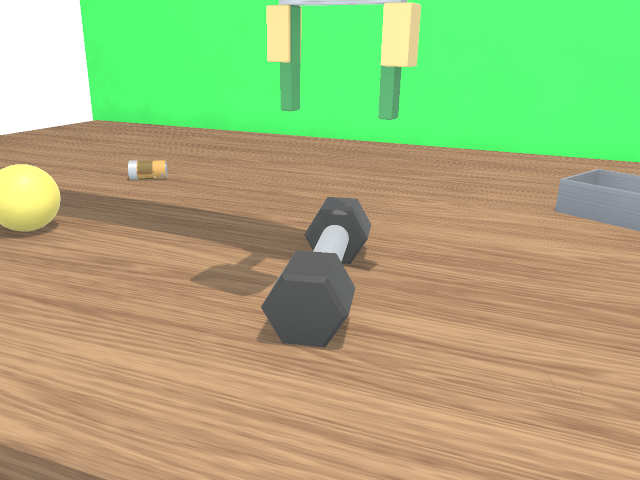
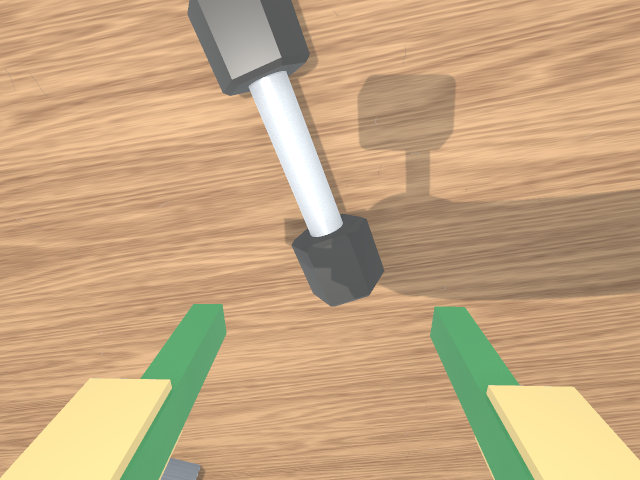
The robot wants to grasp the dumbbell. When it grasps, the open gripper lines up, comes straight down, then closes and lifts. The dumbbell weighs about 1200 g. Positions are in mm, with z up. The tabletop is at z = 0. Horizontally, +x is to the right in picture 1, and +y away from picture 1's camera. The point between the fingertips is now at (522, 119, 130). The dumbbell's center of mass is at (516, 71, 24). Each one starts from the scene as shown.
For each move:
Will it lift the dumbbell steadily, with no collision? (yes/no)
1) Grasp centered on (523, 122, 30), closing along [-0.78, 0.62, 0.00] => no
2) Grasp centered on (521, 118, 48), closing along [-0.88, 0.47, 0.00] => no
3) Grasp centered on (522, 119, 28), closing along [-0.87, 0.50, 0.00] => no
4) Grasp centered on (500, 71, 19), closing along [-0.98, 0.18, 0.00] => yes
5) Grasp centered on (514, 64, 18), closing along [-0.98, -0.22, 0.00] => no
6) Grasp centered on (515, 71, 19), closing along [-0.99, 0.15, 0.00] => yes
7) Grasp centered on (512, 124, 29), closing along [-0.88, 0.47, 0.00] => no
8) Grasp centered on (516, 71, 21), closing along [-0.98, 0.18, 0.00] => yes
